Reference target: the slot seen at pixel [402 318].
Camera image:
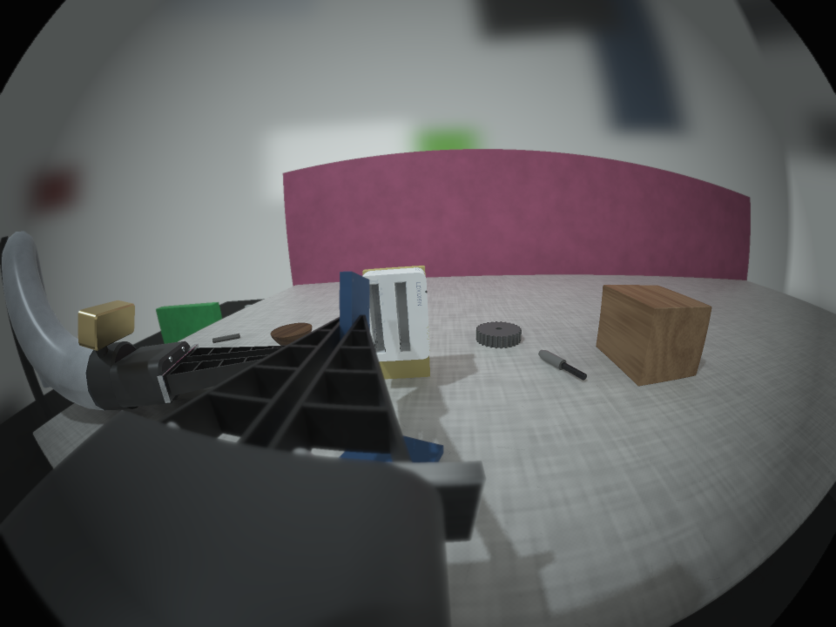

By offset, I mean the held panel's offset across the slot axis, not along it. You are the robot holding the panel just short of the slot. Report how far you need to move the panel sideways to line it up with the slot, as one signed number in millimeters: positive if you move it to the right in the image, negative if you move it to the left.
+26.2 mm

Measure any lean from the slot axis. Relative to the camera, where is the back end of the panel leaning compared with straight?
Toward the camera

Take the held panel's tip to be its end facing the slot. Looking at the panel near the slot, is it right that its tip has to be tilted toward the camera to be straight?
Yes

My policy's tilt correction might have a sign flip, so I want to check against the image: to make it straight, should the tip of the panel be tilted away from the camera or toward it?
The tip should be tilted toward the camera.

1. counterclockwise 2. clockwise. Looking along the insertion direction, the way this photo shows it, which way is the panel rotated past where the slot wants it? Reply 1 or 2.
2

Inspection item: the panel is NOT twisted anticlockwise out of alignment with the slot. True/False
True

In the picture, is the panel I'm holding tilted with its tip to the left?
No
